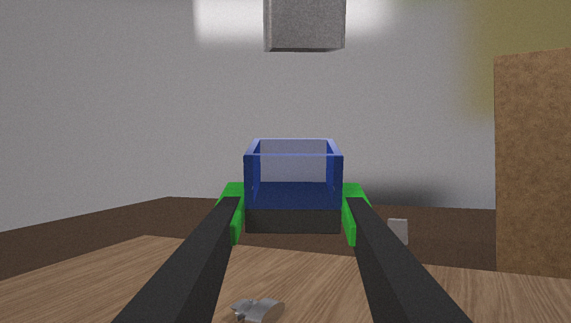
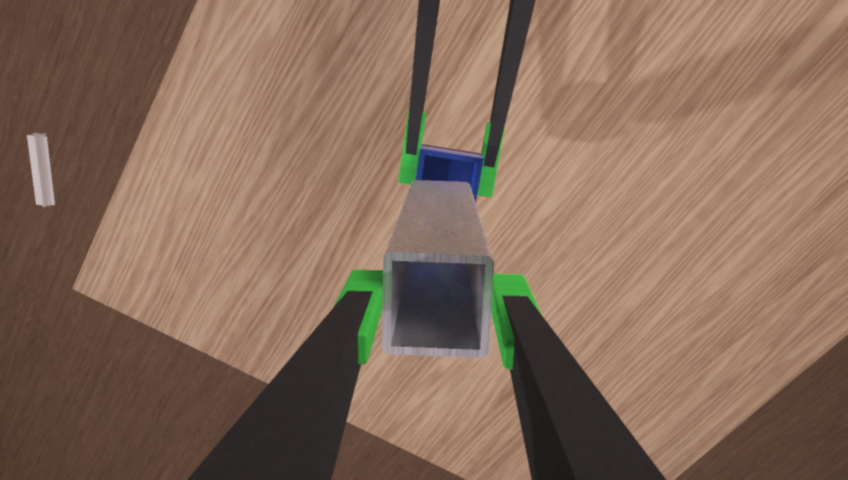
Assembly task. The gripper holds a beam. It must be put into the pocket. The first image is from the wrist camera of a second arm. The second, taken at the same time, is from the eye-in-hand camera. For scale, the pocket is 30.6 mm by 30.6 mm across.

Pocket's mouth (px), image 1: (293, 145)
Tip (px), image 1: (301, 50)
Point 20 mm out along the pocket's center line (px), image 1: (293, 97)
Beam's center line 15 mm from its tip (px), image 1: (301, 11)
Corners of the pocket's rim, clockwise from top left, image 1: (260, 139), (326, 139), (334, 153), (252, 153)
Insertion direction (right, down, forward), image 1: [0.00, 0.97, 0.22]
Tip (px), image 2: (439, 210)
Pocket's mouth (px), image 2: (446, 185)
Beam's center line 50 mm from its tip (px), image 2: (438, 233)
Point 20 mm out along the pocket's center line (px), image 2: (447, 190)
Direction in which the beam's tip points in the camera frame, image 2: [0.02, -0.24, 0.97]
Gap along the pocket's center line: 38.8 mm
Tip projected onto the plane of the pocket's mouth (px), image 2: (439, 196)
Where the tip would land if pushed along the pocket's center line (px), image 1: (300, 142)

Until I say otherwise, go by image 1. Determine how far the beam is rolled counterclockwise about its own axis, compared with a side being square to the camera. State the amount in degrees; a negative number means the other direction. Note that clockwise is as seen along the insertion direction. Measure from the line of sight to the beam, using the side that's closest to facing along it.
8.0

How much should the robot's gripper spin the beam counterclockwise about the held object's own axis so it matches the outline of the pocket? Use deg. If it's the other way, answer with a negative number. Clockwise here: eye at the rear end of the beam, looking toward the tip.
-6.9

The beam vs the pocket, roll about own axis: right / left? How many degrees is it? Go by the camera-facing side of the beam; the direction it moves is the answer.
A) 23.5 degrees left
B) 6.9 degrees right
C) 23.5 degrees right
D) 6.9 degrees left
B

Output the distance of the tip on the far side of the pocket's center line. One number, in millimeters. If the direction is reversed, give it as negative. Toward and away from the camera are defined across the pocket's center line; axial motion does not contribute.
7.4

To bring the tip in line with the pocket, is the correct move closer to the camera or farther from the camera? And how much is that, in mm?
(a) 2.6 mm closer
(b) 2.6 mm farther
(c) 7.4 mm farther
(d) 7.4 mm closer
d

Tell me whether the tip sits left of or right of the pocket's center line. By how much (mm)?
Right, 2.9 mm

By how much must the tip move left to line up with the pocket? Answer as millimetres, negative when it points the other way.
2.9
